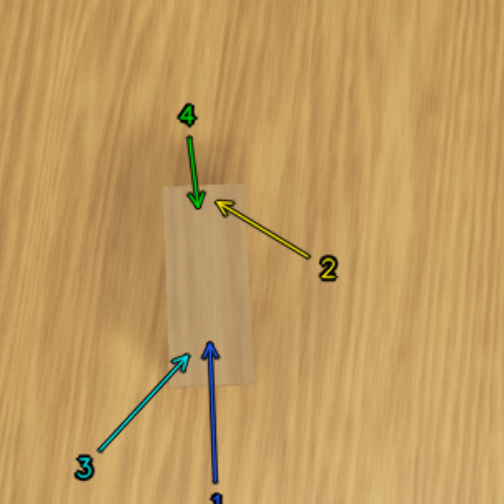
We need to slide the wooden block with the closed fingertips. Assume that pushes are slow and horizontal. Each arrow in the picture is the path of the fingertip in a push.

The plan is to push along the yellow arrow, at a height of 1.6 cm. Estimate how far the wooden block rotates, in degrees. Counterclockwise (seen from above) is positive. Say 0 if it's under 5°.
25
